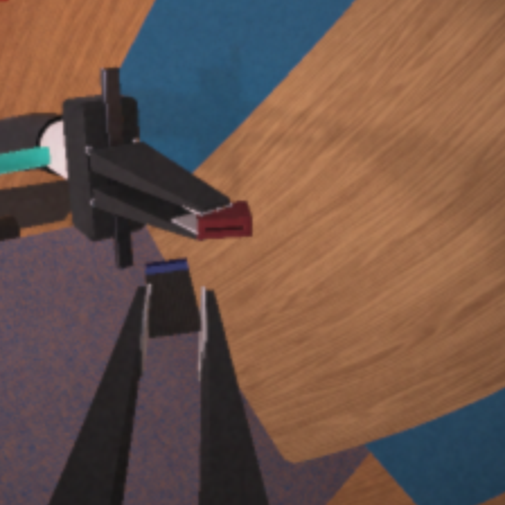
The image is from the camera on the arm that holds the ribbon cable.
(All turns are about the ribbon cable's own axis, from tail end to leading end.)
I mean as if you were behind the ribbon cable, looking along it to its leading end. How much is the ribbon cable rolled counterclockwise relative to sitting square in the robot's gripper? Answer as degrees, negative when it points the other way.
10
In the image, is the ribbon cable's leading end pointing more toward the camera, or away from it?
away
